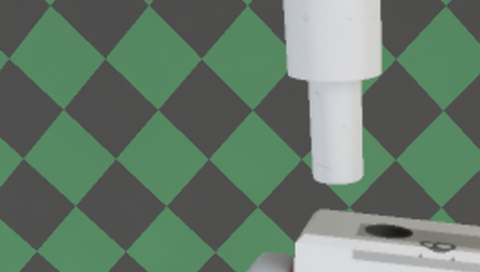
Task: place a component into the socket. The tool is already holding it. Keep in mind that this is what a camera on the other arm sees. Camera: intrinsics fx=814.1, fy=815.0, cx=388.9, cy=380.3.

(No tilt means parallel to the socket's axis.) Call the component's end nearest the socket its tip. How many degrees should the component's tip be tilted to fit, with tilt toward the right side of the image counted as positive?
-5°
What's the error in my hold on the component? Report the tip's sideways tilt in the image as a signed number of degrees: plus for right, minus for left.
5°
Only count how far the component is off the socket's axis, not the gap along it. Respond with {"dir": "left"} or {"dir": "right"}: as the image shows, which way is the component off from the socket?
{"dir": "left"}
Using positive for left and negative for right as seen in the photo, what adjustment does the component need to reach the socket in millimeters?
-9.4 mm
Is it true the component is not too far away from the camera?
Yes
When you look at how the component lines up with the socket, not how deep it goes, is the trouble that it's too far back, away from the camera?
No
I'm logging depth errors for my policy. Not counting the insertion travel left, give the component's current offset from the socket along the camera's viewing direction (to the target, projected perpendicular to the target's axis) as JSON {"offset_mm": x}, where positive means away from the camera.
{"offset_mm": -5.4}
